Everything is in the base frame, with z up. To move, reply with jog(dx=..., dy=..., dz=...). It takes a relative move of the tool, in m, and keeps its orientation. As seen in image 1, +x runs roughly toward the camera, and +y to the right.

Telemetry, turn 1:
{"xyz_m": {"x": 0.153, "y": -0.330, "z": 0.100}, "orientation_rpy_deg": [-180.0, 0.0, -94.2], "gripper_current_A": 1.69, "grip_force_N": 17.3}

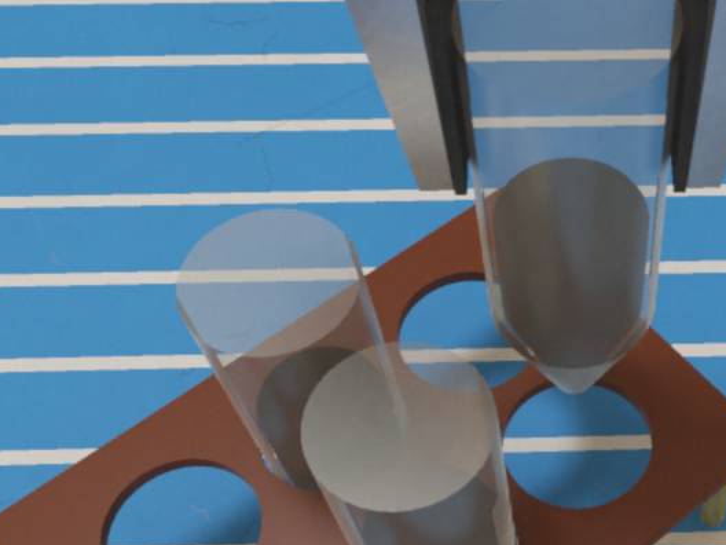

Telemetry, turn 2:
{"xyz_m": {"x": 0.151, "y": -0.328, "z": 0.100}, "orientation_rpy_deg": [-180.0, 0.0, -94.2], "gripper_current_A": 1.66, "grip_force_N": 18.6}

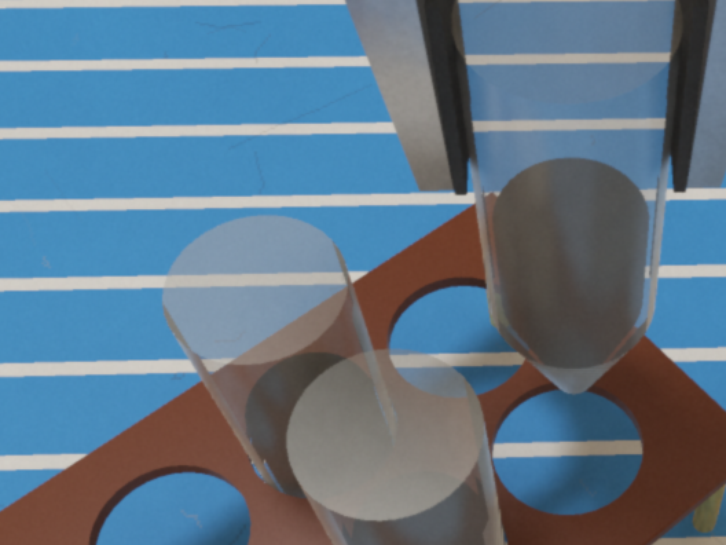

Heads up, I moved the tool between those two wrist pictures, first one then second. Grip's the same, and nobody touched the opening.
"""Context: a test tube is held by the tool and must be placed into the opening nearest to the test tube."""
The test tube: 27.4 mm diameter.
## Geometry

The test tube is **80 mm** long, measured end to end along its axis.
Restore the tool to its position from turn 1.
jog(dx=0.002, dy=-0.002, dz=0.000)
